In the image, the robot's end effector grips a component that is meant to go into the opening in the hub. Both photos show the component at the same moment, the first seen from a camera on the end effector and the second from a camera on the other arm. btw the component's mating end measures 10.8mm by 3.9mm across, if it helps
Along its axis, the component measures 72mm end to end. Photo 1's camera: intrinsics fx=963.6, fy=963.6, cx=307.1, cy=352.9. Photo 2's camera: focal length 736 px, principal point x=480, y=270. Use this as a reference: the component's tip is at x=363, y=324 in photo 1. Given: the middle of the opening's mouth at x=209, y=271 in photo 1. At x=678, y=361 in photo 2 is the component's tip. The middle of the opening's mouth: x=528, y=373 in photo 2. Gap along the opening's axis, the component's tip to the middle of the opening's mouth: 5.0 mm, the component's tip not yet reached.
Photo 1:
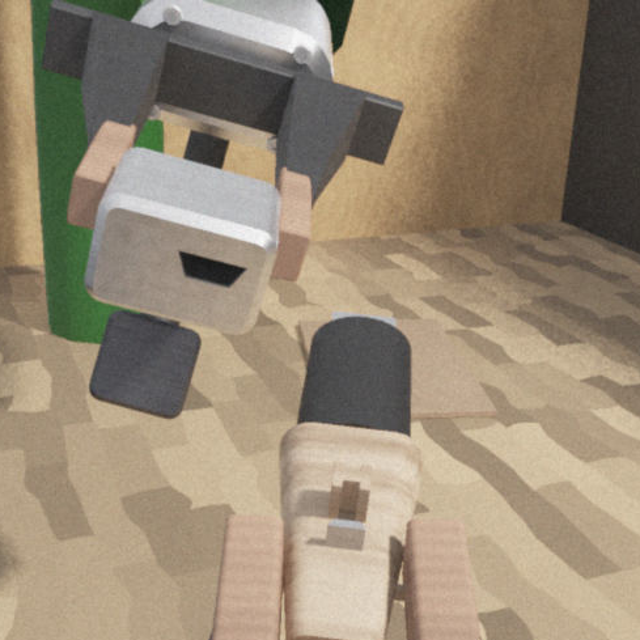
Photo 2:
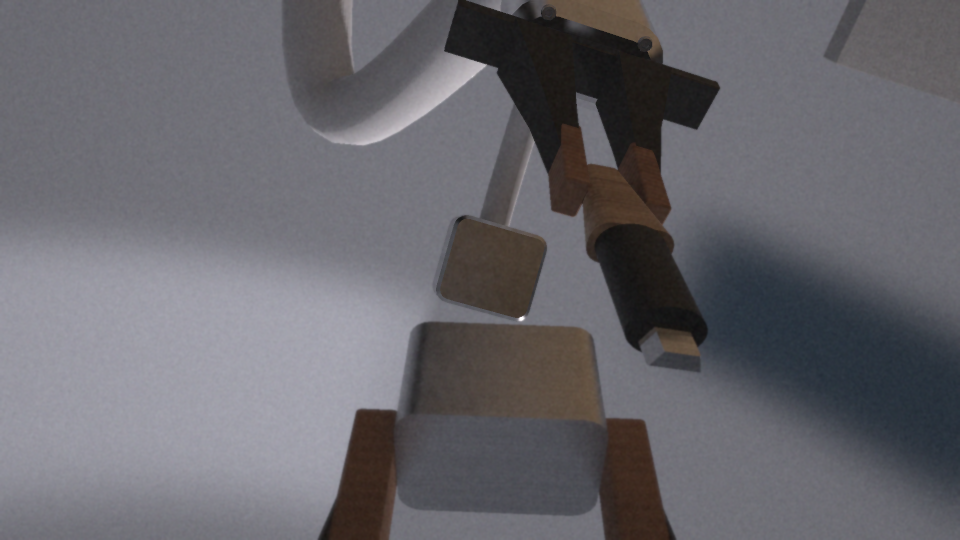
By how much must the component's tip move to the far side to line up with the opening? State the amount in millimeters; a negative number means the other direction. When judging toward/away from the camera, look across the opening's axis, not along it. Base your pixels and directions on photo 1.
-6
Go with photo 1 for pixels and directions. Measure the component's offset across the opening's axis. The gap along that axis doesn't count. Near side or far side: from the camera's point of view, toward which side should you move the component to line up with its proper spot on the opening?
Near side
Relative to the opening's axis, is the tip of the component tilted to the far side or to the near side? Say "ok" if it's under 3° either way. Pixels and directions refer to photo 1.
ok
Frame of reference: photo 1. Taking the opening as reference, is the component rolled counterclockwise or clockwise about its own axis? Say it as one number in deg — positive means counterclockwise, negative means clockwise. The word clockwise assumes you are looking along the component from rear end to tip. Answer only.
12
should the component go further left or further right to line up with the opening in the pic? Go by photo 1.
further left
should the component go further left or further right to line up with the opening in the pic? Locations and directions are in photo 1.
further left
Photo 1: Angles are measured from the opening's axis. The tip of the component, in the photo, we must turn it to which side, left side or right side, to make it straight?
left
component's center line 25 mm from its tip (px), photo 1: x=355, y=406
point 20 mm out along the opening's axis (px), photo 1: x=197, y=332
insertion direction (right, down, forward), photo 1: [0.01, -0.54, 0.84]
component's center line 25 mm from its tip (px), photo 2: x=644, y=280
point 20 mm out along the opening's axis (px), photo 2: x=525, y=303
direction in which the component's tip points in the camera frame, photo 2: [0.06, 0.57, -0.82]
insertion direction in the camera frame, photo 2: [-0.03, 0.57, -0.82]
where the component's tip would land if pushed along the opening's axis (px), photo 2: x=684, y=380
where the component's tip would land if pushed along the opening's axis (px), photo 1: x=362, y=309
